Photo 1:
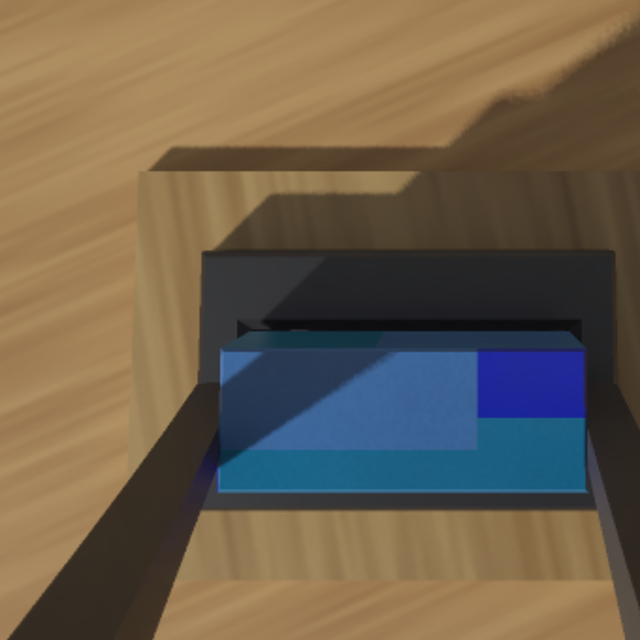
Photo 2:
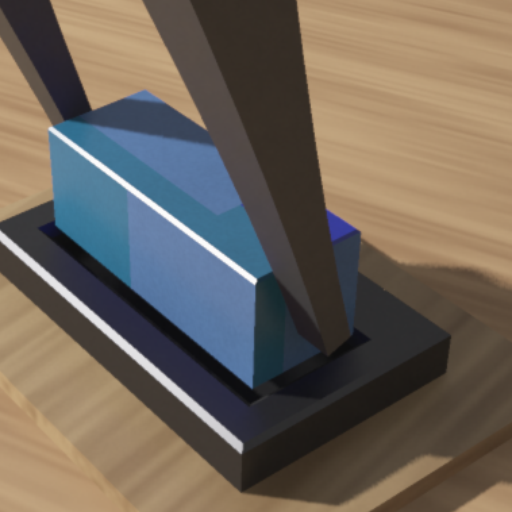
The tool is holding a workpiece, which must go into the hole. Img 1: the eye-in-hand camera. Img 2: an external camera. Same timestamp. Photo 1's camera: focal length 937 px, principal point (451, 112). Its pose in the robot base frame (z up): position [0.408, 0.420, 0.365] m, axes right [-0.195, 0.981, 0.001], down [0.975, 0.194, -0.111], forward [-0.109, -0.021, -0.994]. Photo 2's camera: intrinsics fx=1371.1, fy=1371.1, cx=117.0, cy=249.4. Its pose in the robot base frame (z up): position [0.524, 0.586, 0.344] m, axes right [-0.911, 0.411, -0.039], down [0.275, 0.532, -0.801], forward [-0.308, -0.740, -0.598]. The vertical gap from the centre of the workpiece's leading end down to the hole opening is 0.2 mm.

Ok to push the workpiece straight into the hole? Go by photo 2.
Yes. It's lined up and straight, so push it straight in.
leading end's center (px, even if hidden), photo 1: (409, 393)
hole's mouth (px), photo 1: (409, 394)
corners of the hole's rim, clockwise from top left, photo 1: (248, 330), (570, 330), (572, 459), (245, 460)
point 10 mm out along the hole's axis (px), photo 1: (406, 406)
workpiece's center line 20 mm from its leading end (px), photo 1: (403, 417)
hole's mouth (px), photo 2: (194, 280)
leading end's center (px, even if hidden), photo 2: (195, 278)
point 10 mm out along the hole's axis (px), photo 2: (193, 233)
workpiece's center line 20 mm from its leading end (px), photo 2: (195, 183)
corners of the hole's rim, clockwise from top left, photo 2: (51, 228), (147, 186), (354, 338), (250, 394)
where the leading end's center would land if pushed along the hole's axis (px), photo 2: (195, 279)
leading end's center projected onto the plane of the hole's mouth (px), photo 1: (409, 393)
